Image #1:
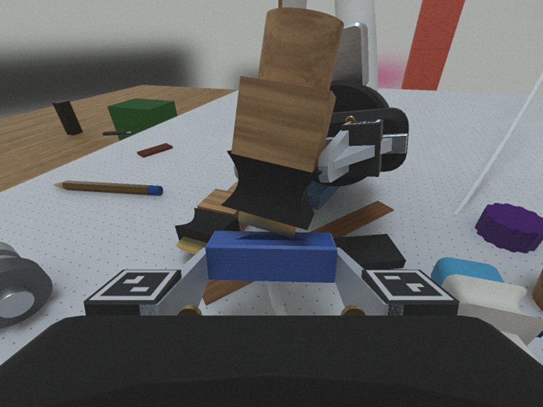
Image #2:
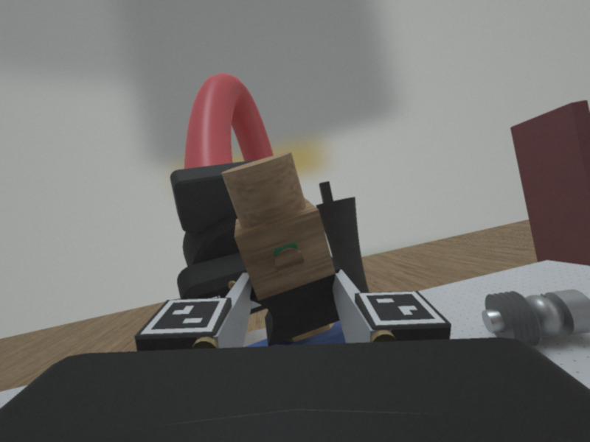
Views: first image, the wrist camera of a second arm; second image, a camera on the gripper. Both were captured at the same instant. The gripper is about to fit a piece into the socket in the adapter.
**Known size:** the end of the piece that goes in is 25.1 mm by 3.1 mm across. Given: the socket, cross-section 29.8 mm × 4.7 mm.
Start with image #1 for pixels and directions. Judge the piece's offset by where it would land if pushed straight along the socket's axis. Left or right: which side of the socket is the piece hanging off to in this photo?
left

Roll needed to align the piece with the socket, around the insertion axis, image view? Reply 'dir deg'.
ccw 14

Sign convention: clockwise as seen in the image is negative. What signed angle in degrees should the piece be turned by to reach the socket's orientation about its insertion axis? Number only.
14

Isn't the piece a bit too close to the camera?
No

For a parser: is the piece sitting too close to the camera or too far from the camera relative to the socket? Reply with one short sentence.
It is too far from the camera.

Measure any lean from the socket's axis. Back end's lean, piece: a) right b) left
a

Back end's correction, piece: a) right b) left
b
